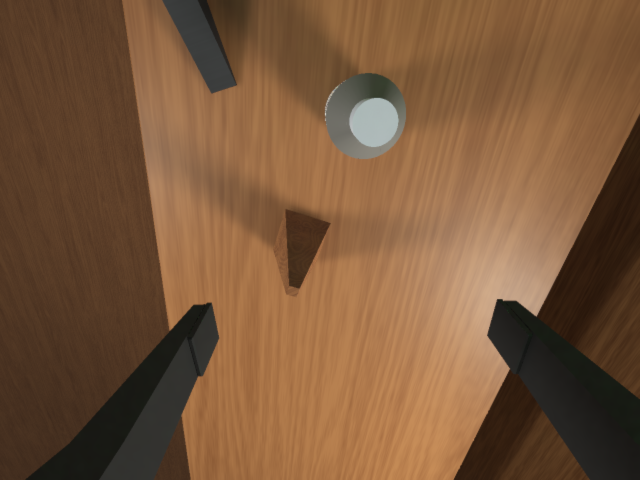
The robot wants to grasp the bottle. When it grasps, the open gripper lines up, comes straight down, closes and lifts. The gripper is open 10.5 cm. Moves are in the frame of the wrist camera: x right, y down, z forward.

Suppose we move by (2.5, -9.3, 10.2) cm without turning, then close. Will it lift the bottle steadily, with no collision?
No.

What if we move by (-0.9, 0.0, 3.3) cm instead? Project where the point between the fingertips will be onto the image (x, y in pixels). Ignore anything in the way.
(326, 301)

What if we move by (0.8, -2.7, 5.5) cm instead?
(356, 245)

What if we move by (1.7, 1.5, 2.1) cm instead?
(385, 339)

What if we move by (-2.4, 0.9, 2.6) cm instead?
(296, 322)
